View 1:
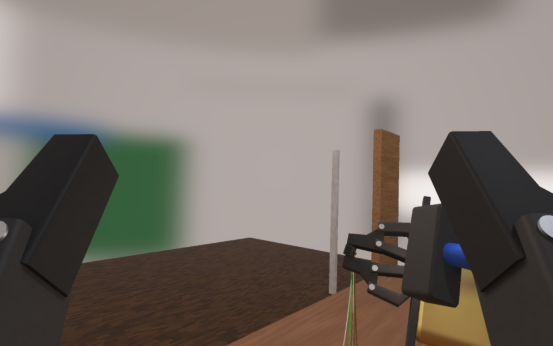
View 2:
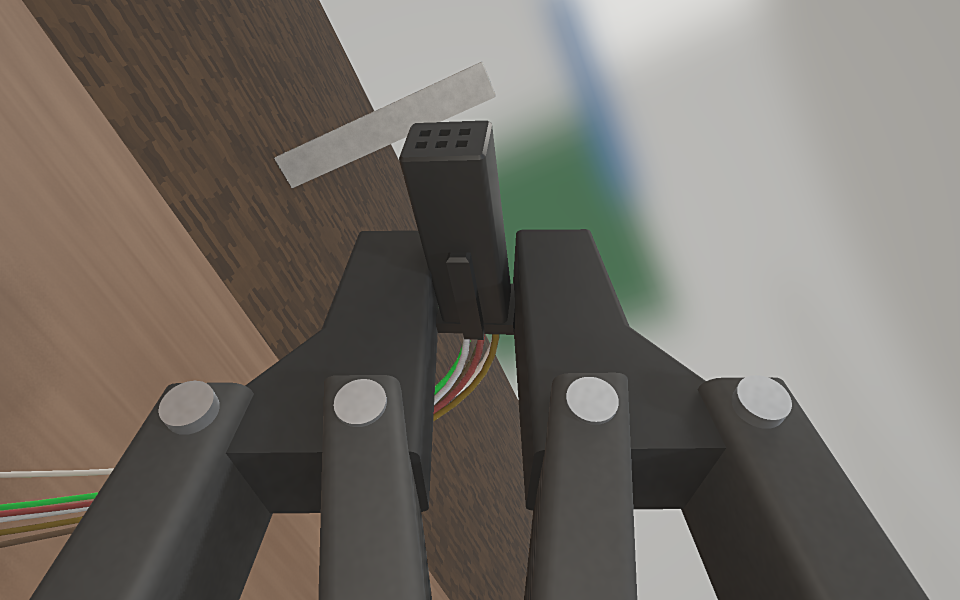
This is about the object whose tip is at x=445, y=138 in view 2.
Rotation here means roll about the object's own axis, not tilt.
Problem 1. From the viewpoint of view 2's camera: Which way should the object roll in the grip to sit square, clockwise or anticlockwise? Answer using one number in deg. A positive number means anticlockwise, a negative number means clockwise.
8
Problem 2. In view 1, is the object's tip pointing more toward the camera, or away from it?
Toward
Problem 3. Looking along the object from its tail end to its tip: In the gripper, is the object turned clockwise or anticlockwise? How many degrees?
8° anticlockwise
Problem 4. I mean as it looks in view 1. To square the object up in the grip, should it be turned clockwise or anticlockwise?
Anticlockwise
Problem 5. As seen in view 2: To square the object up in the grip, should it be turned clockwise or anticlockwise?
Anticlockwise
